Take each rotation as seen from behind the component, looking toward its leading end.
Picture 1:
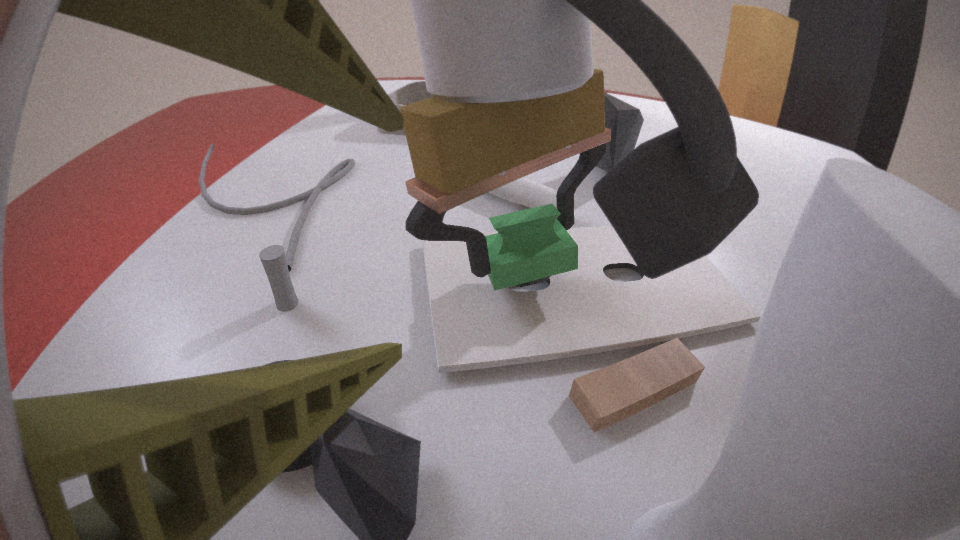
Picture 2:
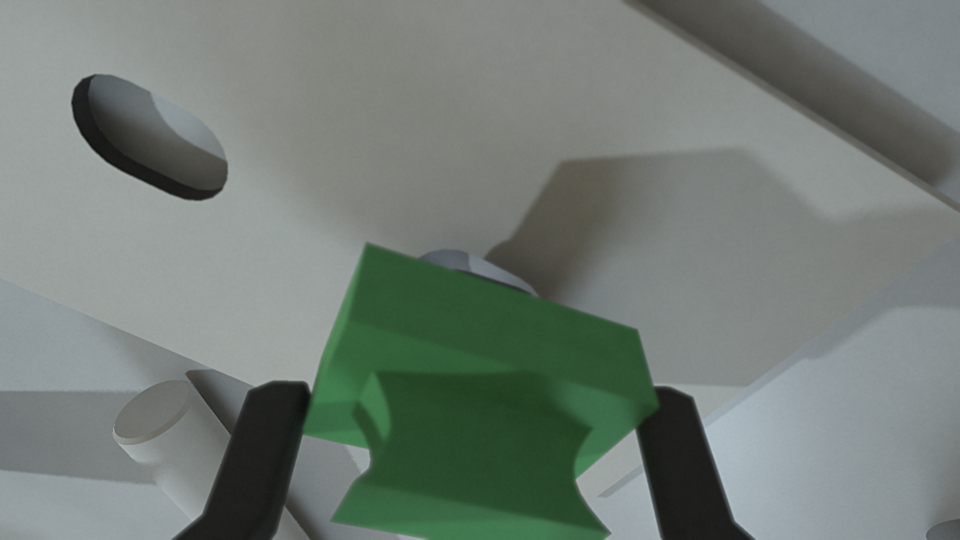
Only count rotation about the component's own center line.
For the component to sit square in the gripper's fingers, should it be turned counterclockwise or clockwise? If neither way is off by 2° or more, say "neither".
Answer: counterclockwise

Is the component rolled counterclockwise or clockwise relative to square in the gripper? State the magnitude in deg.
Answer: 23° clockwise
